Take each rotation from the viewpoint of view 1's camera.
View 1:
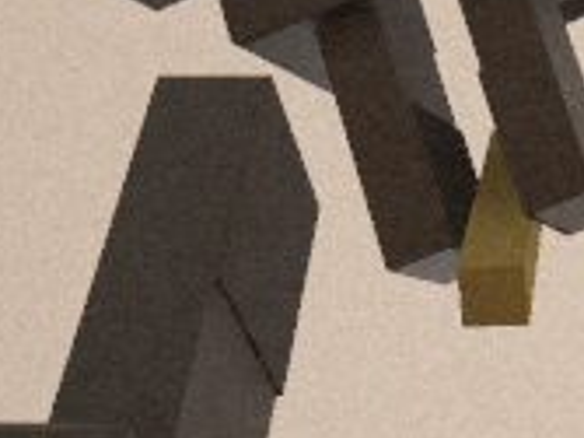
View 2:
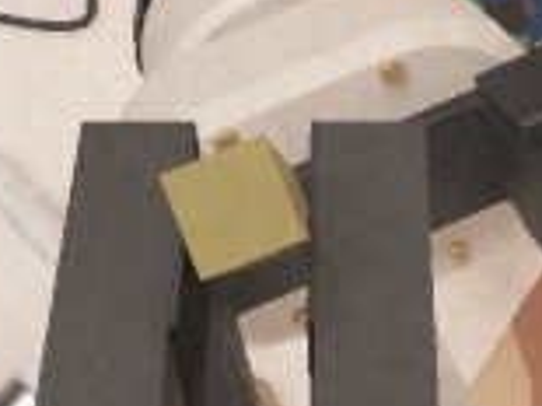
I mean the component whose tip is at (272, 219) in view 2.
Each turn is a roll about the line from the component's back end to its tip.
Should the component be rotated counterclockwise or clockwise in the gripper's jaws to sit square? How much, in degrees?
21.8° counterclockwise
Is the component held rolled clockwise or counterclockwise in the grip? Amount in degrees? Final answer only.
21.8° clockwise
